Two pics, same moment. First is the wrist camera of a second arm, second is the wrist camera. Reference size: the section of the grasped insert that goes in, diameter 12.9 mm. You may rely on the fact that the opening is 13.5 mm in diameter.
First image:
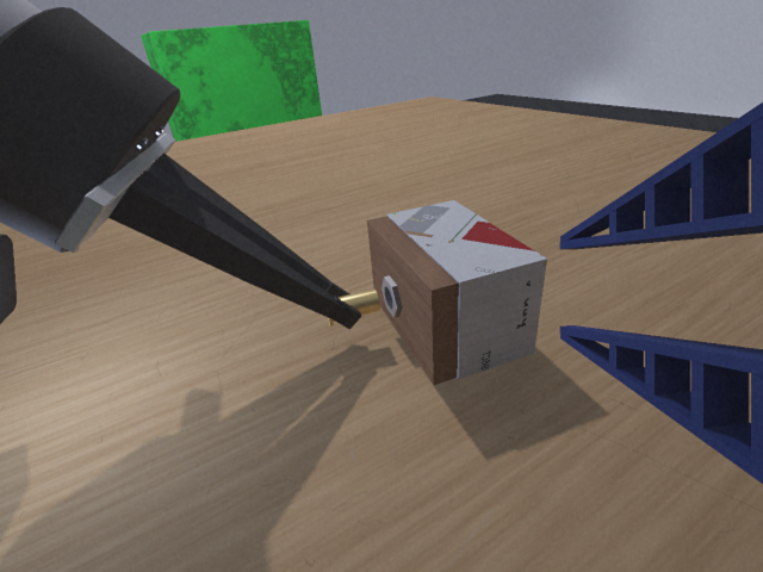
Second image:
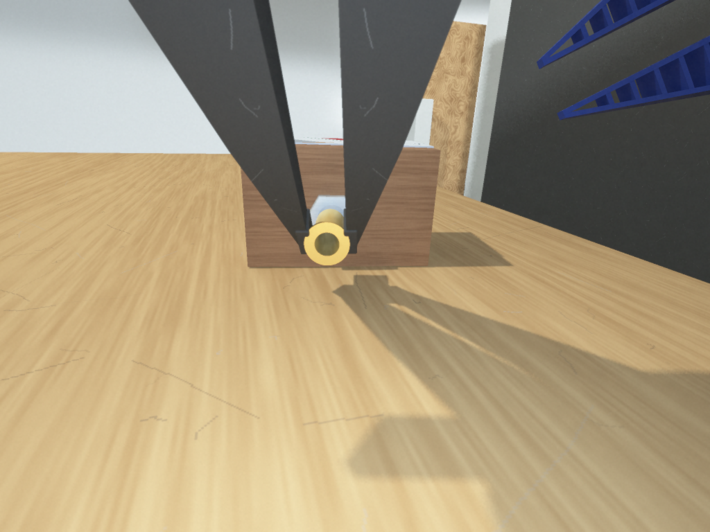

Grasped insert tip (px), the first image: [377, 299]
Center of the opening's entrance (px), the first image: [388, 297]
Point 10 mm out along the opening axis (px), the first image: [372, 302]
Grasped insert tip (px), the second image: [330, 222]
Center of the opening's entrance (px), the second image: [331, 219]
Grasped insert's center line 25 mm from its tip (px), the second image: [327, 240]
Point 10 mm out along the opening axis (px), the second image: [332, 224]
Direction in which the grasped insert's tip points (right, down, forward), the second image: [-0.01, -0.39, 0.92]
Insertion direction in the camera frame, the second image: [-0.10, -0.36, 0.93]
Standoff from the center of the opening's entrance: 6.6 mm
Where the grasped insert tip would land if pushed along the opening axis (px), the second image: [329, 219]
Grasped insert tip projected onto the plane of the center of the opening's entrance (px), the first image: [387, 297]

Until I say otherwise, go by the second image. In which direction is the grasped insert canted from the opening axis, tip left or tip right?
Right

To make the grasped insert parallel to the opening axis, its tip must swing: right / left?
Left

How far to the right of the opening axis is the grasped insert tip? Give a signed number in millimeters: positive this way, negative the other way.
-0.9

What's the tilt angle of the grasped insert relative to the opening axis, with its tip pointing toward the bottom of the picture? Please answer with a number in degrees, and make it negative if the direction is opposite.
-1

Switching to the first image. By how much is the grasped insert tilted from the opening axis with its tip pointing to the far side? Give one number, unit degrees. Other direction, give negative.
-5
